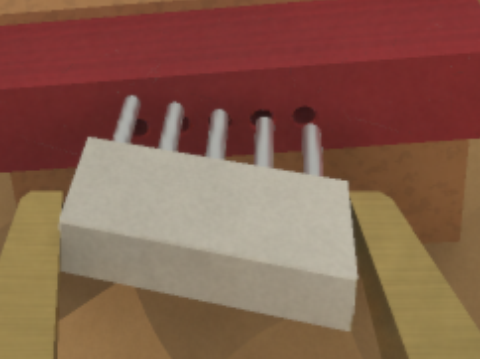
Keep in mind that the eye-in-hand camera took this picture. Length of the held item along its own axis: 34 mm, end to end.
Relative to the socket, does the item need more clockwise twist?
No.

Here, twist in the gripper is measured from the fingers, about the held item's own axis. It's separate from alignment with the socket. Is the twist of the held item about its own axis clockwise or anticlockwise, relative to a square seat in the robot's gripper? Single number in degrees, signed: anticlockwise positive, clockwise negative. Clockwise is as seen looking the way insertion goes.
-1

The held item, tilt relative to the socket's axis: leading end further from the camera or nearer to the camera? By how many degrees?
further, 11°

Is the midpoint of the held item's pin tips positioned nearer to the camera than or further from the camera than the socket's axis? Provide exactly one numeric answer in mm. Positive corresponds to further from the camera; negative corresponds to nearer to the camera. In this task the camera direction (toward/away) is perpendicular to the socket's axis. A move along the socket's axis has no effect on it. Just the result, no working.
-8.7

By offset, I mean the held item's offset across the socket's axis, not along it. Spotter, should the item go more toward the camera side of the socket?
No
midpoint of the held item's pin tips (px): (219, 117)
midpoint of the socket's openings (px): (220, 123)
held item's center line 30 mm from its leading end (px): (203, 251)
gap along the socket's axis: 6.8 mm
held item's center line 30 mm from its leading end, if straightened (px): (247, 279)
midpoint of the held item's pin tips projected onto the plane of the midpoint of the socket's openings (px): (215, 89)
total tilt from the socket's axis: 15°
